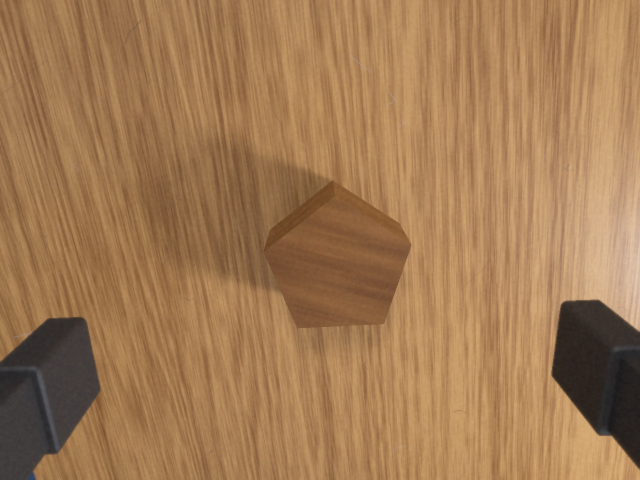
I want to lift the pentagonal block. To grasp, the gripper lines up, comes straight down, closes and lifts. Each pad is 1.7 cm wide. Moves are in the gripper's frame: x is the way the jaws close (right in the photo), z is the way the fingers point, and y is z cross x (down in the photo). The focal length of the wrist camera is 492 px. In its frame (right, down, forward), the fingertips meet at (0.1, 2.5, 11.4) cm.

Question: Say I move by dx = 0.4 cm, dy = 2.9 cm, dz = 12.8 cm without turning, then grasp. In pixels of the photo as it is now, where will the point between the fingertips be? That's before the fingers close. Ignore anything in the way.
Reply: (330, 263)

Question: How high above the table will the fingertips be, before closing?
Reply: 0.8 cm

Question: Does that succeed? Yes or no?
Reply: Yes
